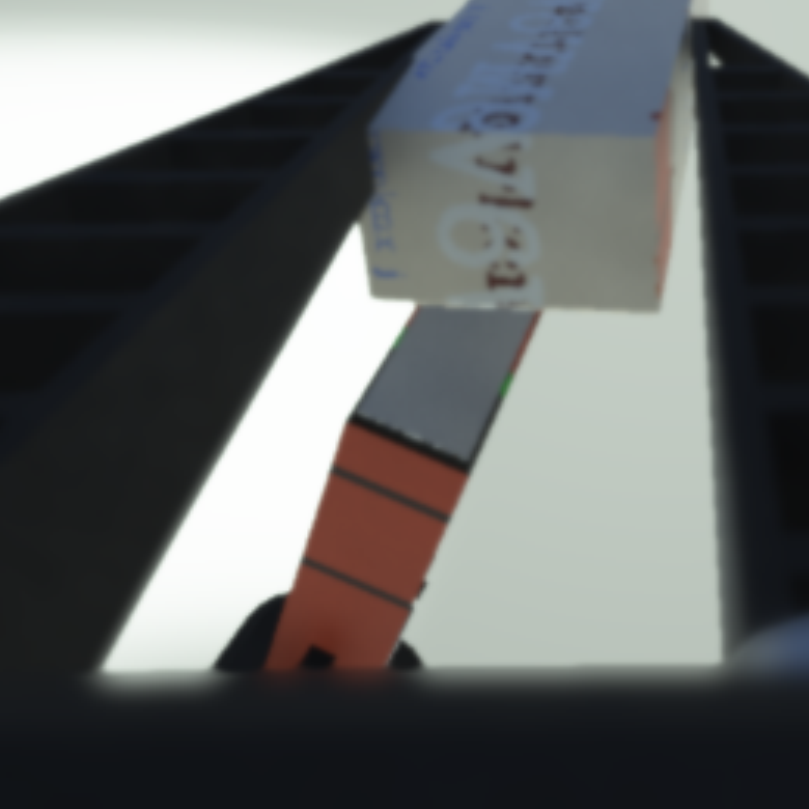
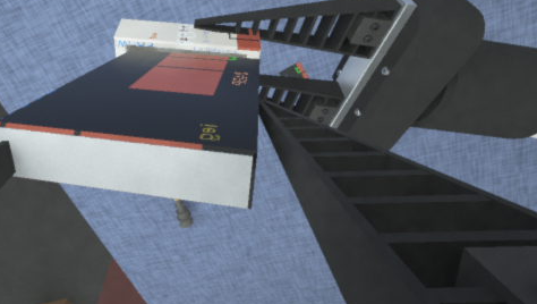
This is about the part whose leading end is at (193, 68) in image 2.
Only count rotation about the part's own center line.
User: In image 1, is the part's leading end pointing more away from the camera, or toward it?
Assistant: toward

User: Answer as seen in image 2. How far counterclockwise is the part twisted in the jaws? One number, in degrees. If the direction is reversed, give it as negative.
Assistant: -4

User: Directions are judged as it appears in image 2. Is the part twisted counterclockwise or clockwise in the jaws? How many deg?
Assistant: clockwise, 4 deg
